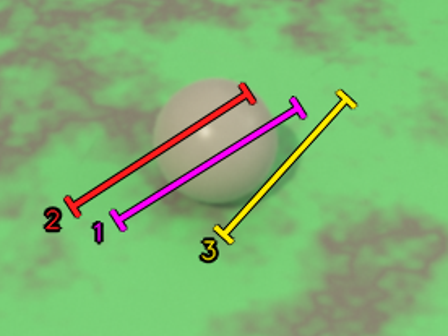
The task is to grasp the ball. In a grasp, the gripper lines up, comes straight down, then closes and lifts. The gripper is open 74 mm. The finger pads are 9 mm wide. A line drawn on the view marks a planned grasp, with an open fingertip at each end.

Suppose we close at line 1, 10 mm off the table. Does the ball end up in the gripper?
Yes
